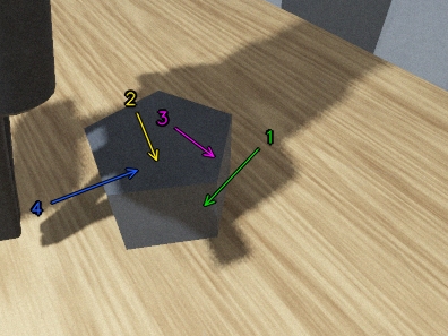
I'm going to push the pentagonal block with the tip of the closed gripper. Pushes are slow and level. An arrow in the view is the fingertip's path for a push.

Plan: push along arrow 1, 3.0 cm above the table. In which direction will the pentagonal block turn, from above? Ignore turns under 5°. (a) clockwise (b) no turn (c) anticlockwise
a
